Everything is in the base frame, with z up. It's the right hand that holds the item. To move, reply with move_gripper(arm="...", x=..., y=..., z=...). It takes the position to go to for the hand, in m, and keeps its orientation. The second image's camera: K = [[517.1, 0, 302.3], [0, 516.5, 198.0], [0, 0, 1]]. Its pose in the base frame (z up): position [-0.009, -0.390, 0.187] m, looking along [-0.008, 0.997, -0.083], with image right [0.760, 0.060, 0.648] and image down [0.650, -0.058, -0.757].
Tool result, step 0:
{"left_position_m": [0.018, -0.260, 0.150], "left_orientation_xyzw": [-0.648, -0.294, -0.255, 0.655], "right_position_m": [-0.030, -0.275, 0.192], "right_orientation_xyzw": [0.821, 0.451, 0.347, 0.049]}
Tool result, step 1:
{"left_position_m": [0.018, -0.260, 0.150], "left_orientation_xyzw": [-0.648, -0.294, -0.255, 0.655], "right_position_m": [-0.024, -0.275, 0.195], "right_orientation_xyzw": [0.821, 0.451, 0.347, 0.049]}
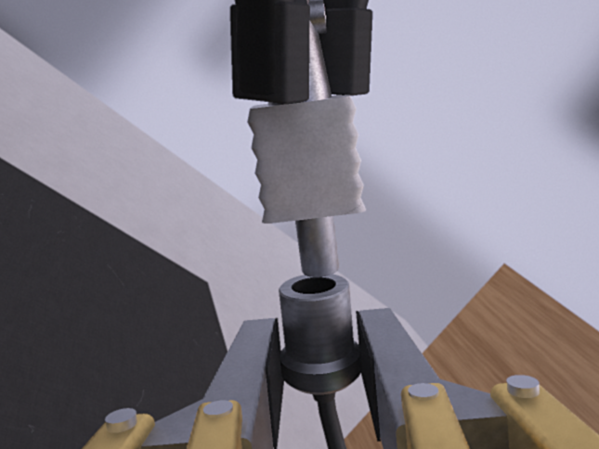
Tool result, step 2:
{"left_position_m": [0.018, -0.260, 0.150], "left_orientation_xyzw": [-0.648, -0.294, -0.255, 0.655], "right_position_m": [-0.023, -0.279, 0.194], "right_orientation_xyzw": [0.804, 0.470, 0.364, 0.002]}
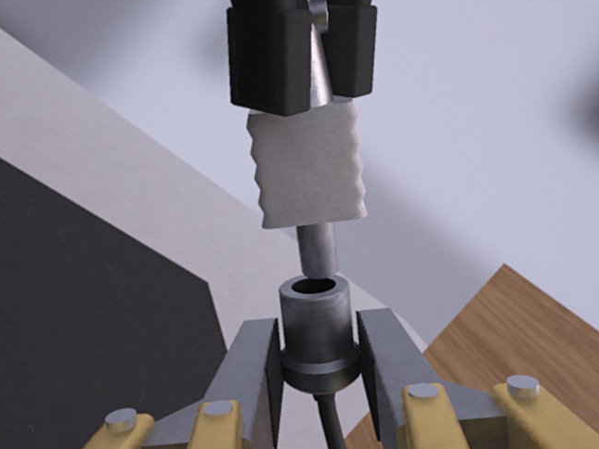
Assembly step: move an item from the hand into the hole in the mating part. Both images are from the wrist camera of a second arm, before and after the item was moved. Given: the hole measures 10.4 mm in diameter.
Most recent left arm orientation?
[-0.648, -0.294, -0.255, 0.655]
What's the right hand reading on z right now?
0.194 m
